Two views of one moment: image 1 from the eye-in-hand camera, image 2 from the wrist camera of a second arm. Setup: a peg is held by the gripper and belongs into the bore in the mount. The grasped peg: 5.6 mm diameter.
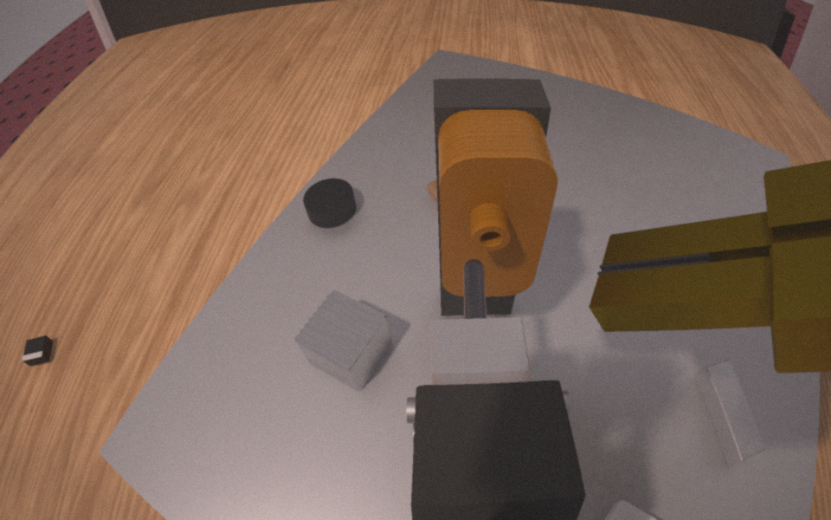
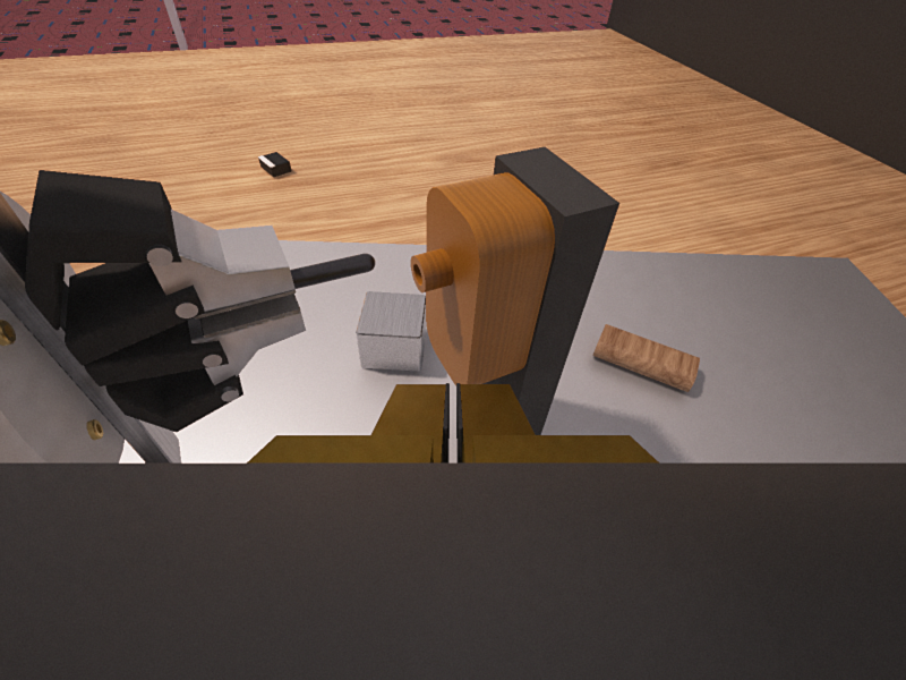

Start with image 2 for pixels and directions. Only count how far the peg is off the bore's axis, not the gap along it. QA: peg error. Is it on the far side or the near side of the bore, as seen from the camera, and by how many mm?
Far side, 2.0 mm
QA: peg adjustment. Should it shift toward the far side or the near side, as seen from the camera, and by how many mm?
Near side, 2.0 mm
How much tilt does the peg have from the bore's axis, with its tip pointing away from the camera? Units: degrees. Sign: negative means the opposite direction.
-1
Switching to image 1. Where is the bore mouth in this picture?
(490, 239)
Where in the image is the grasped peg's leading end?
(473, 261)
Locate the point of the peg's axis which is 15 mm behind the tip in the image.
(475, 308)
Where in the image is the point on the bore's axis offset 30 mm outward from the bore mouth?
(499, 329)
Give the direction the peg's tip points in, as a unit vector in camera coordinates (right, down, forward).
[0.04, -0.79, 0.61]
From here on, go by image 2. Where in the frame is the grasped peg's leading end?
(374, 260)
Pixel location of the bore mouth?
(417, 274)
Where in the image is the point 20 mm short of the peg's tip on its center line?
(306, 276)
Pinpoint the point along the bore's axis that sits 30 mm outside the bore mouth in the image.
(318, 300)
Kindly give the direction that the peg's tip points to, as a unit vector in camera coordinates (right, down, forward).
[0.91, -0.27, 0.32]
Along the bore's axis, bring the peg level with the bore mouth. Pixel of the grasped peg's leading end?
(409, 252)
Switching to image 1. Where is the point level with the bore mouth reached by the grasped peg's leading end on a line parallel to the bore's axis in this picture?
(471, 230)
